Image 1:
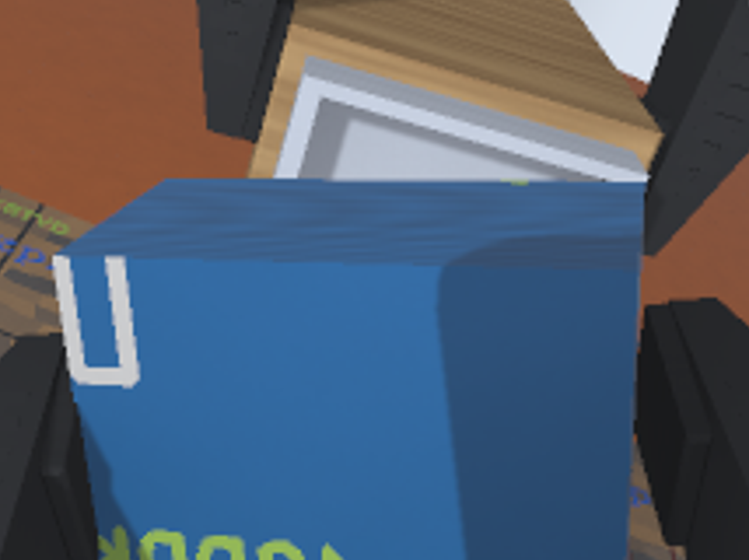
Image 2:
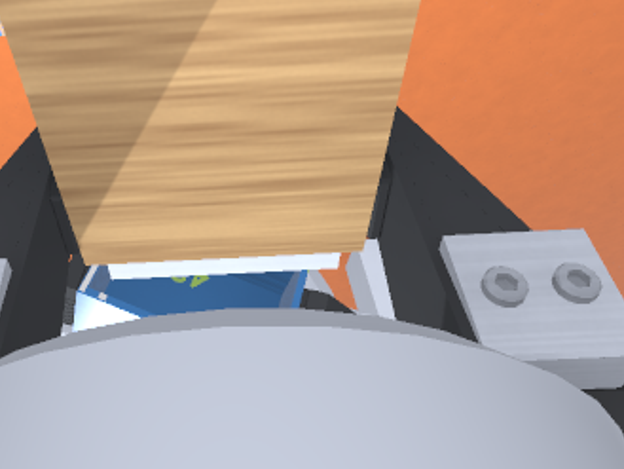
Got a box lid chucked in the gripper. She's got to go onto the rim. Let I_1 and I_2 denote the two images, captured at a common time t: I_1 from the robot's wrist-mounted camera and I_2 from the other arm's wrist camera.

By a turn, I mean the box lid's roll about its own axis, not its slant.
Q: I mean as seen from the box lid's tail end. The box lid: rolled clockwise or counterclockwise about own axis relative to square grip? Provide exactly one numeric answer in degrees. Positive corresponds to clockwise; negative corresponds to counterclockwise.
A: +0.2
